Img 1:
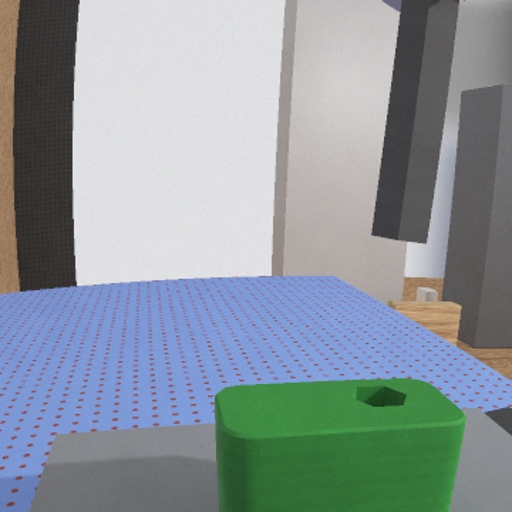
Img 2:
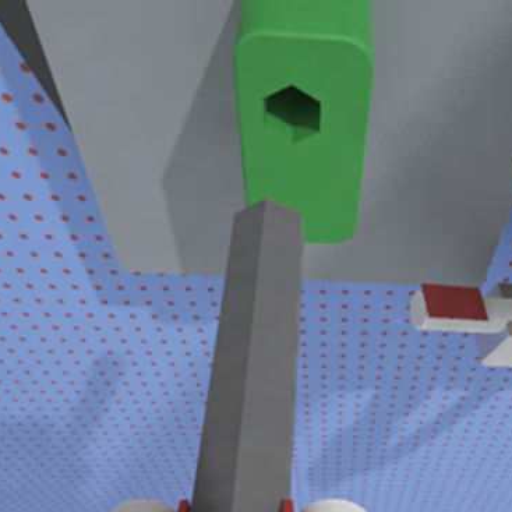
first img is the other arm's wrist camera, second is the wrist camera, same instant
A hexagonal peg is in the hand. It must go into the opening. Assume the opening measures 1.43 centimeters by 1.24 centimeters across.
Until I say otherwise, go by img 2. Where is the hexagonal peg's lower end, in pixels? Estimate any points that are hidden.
(270, 229)

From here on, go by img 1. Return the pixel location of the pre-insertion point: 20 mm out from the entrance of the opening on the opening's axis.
(387, 313)

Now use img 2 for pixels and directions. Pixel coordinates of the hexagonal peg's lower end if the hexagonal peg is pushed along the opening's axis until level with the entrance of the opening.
(281, 105)

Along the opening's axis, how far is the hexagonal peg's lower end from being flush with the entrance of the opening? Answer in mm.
36.8 mm

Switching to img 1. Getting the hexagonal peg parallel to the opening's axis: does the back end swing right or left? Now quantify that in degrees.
left, 3.2°

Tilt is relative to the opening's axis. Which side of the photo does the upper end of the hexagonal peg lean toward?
The right.

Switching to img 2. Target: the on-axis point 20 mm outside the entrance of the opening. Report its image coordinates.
(287, 178)

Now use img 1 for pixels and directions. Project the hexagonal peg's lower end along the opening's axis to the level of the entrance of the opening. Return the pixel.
(385, 392)

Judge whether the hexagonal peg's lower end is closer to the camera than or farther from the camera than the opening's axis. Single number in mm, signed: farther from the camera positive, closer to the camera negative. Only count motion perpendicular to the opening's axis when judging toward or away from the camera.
+3.0

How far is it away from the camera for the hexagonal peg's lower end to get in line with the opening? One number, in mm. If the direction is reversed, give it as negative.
-3.0

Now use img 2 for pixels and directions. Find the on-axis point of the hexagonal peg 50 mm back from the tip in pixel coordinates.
(246, 472)

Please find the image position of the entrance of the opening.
(291, 115)

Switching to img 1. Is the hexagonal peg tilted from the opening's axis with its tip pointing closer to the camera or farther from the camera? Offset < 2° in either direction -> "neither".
neither

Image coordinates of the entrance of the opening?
(379, 395)

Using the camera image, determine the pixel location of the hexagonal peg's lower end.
(399, 238)

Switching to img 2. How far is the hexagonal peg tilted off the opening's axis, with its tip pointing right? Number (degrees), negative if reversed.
+0.4

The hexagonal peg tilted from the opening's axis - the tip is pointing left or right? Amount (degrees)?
right, 0.4°

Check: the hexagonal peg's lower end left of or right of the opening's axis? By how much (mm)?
left, 2.5 mm
